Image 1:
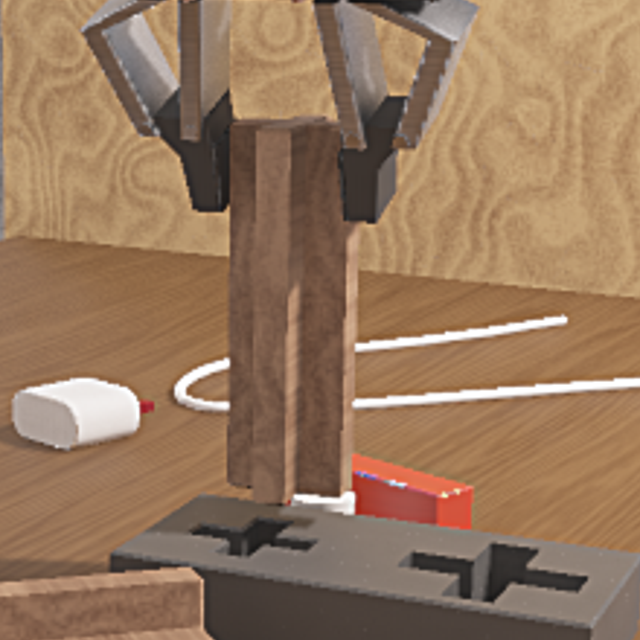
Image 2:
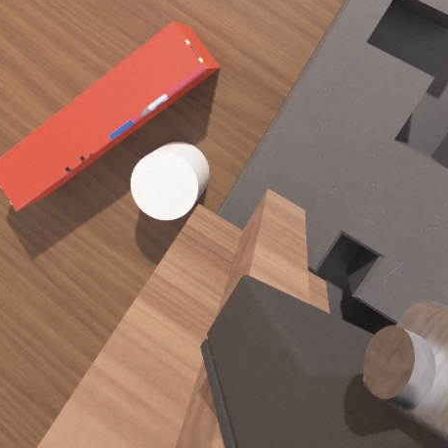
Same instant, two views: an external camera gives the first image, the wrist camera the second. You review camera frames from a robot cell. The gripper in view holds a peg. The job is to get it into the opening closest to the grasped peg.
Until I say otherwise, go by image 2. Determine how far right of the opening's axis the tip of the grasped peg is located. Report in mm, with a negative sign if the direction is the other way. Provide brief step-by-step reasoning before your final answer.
Leading end at (250, 256), opening at (323, 301)
Gap along the axis ≈ 9.8 mm
Pushed straight in, it lands at (253, 246)
Its miss has a component of 73.0 px left
Scale that way ≈ 3.56 px/mm
Offset = 73.0 / 3.56 = 20.5 mm
So: -20.5
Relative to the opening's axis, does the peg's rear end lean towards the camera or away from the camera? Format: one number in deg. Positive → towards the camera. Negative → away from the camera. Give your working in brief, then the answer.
If it were straight, the peg would be seen about 19° from end-on
It's seen about 19° from end-on
Its rear end leans 19 - 19 = 0°
So: 0
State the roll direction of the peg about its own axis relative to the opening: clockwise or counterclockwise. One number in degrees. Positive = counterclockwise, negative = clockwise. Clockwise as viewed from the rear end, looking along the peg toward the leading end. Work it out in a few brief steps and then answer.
Across its leading end, its midline runs from (193, 220) to (310, 293)
Matched to the opening, that would run from (194, 220) to (310, 294)
So it's rolled about 1° counterclockwise
So: 1
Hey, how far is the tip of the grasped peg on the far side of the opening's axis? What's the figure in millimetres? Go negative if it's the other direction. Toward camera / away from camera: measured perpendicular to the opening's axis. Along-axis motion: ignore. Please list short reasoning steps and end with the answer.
Image 2: leading end at (250, 256), opening at (323, 301)
Image 1: leading end at (289, 489), opening at (252, 536)
Let g be the gap along the axis, d the offset away from image 2's camera, and s the offset to the right in image 2
s ≈ -20.5 mm
In image 2 it looks -11.9 mm out along the axis: 0.37 g + 0.92 d + 0.14 s = -11.9
In image 1 it looks 16.0 mm out along the axis: 0.95 g - 0.03 d - 0.31 s = 16.0
Solving: g = 9.7 mm, d = -13.7 mm
So: -13.7
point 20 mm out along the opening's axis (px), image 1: (253, 476)
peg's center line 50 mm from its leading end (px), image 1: (291, 341)
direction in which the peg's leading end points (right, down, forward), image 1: [0.01, 0.96, 0.28]
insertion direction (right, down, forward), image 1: [0.00, 0.96, 0.28]
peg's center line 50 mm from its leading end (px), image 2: (232, 336)
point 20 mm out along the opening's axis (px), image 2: (326, 331)
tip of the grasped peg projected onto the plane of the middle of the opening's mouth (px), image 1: (288, 517)
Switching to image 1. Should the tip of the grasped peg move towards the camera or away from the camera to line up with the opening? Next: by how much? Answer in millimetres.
towards, 21.9 mm
